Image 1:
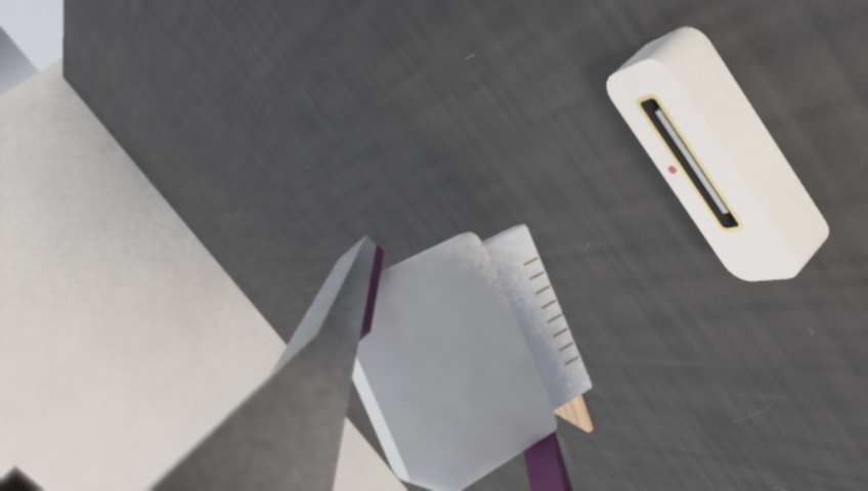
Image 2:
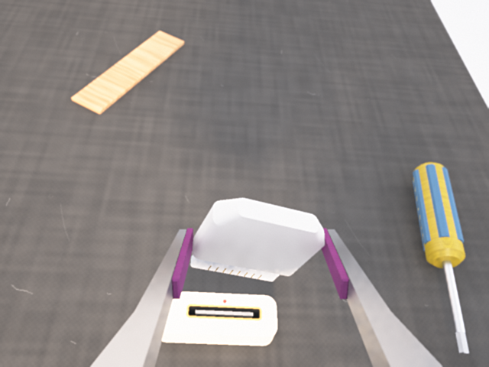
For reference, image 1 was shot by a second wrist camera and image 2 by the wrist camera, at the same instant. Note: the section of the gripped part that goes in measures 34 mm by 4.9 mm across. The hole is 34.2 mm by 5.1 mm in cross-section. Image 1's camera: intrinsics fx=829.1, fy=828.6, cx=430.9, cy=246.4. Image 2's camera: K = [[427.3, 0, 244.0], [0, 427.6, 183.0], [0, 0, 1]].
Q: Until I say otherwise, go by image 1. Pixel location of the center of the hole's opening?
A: [689, 164]

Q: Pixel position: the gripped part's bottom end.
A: [553, 306]

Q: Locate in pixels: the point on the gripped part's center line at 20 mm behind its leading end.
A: [469, 352]

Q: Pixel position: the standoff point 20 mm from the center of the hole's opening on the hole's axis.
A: [633, 221]

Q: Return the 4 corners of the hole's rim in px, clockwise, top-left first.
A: [638, 102], [654, 96], [740, 226], [723, 229]

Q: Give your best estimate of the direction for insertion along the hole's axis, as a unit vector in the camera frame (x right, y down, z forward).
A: [0.69, -0.62, 0.38]

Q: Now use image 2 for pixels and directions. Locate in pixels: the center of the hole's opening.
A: [224, 312]

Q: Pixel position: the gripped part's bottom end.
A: [233, 268]

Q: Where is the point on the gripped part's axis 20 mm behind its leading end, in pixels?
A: [253, 245]

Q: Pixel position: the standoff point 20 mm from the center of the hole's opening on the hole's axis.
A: [227, 294]

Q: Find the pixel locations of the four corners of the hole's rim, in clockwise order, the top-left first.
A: [188, 305], [260, 308], [260, 319], [187, 316]

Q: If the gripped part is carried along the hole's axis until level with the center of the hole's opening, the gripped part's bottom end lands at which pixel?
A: [224, 314]

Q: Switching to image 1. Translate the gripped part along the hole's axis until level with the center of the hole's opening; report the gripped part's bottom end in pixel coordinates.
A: [693, 163]

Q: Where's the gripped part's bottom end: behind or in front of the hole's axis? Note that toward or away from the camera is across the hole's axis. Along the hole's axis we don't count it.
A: in front

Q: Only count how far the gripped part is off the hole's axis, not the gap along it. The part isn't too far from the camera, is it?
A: No, it isn't.

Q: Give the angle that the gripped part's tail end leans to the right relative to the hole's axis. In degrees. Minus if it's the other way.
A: -14

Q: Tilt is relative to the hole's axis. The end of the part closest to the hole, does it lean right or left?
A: It leans right.

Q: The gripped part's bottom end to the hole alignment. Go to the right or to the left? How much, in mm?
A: 0 mm

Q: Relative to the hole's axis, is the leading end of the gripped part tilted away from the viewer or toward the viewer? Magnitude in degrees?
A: 7° away

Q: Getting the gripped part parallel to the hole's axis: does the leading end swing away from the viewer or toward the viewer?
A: toward
